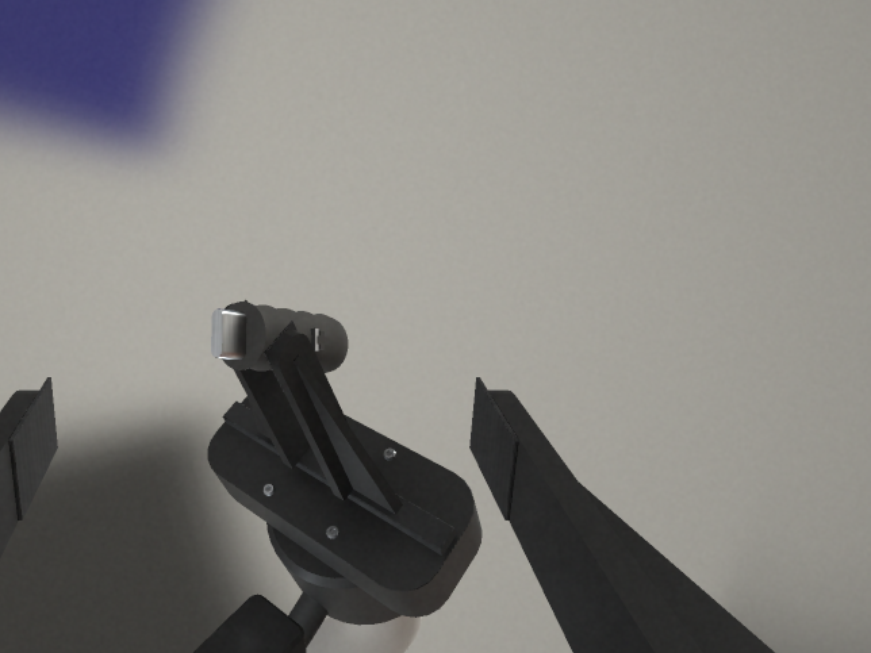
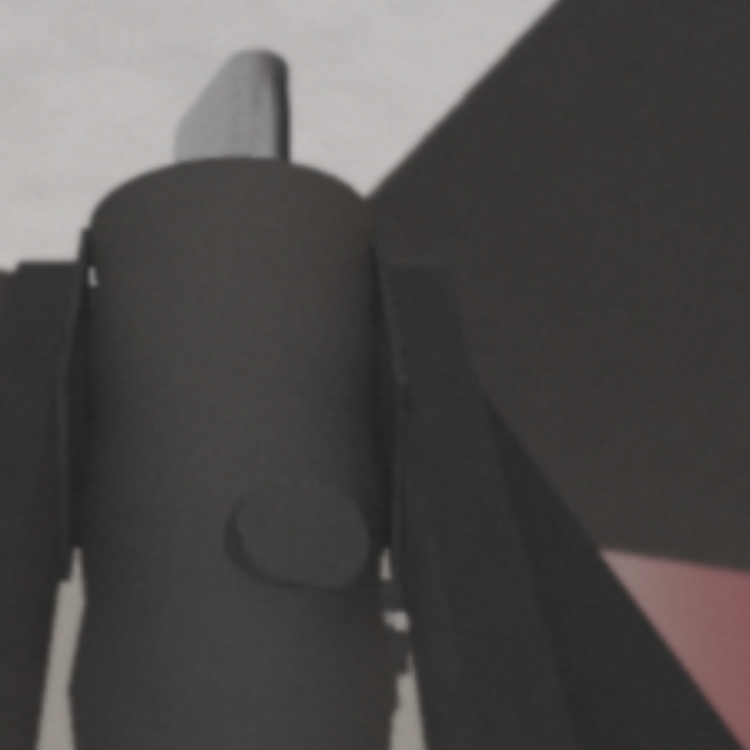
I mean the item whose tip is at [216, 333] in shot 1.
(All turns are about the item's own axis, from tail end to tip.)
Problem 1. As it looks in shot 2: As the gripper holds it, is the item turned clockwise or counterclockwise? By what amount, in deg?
23° clockwise
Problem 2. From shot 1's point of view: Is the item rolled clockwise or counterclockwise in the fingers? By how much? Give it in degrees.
23° counterclockwise
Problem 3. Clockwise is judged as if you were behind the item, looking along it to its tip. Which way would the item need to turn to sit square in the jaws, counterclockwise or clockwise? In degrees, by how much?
23° counterclockwise
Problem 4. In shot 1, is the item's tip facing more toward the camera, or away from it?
toward
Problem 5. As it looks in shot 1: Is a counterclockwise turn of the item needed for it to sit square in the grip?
no
